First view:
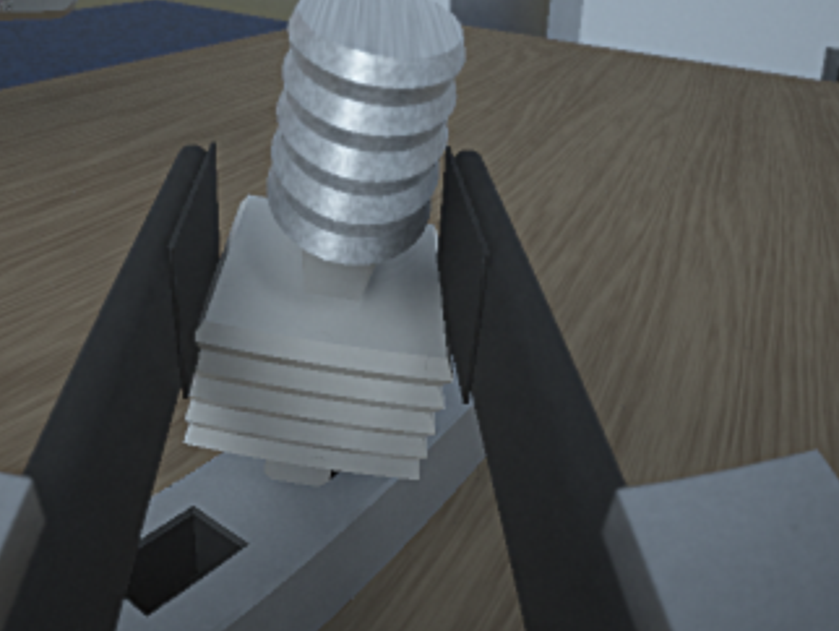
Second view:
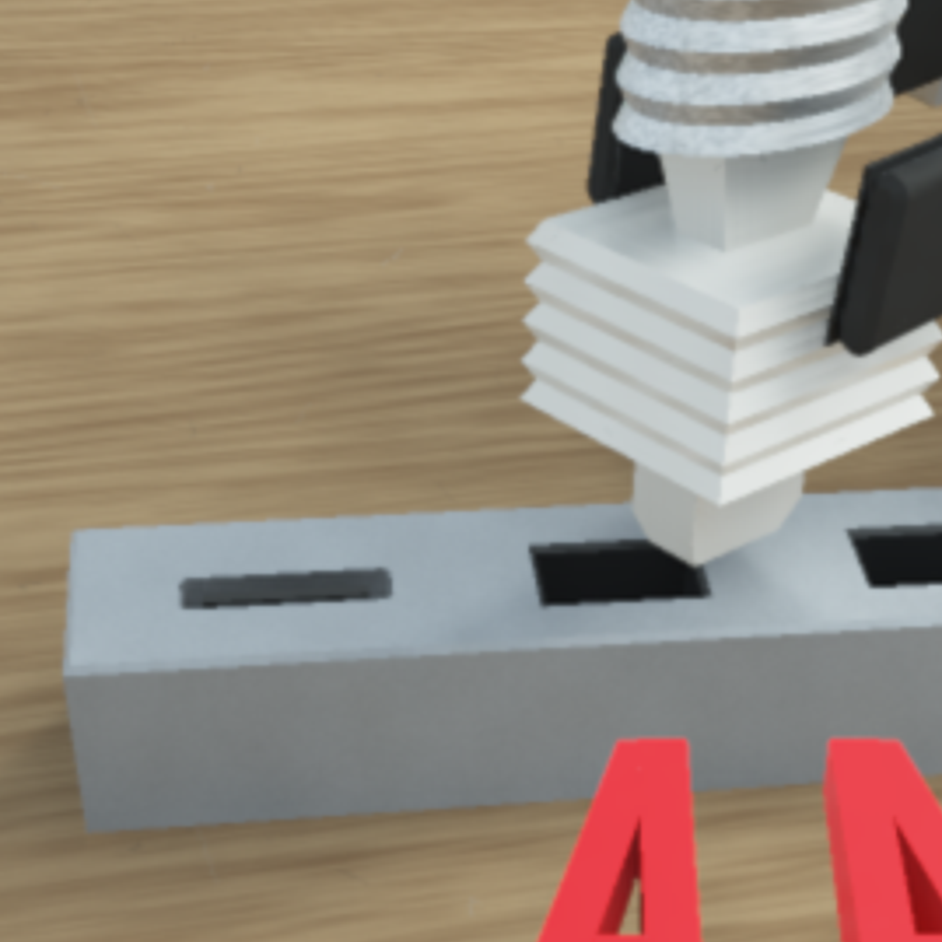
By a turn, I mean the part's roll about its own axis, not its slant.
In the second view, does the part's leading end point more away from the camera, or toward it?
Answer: Away
